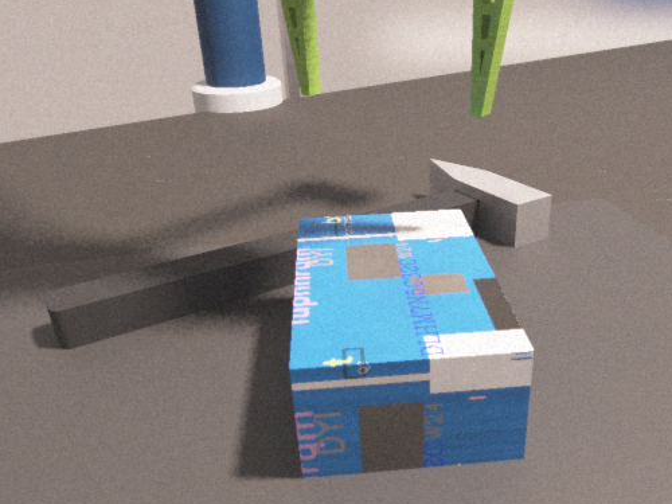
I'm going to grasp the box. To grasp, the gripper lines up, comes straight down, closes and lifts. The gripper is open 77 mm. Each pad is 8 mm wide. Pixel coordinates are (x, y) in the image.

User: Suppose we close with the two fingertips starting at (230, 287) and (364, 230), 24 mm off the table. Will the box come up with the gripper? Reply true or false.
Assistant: false
